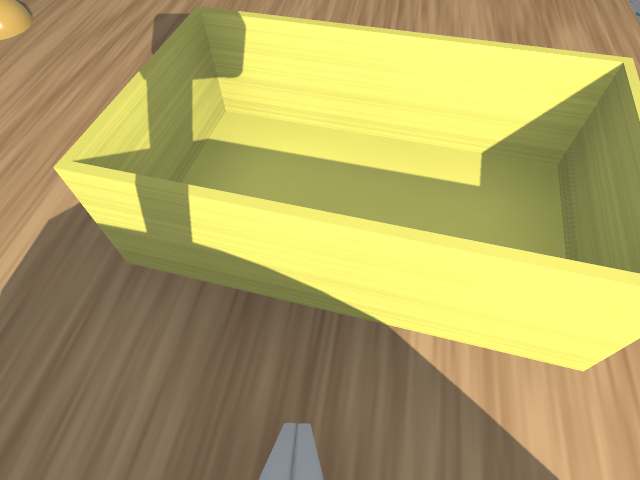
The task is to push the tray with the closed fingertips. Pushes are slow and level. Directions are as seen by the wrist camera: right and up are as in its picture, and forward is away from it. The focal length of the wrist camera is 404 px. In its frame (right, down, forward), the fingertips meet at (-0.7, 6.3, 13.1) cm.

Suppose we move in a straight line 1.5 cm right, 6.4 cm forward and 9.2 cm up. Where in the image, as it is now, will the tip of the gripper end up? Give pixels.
(335, 178)

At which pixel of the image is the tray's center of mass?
(364, 179)

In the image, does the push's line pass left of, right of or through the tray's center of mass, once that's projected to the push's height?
Left of it

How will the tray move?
It slides, and turns clockwise by about 15° (seen from above).
